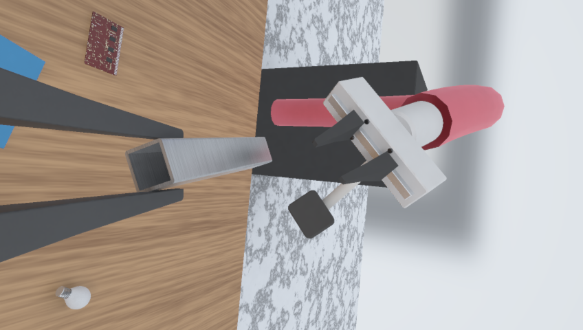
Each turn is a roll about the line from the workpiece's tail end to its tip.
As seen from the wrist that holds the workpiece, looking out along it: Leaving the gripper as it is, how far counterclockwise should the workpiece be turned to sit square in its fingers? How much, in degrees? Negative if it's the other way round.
-17
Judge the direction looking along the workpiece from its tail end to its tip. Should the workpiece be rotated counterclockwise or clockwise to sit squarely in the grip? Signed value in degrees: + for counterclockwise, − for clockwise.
-17
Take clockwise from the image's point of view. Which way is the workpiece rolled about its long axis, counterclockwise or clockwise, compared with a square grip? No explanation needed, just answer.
Counterclockwise
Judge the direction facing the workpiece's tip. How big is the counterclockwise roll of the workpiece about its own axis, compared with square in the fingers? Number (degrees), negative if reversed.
-17
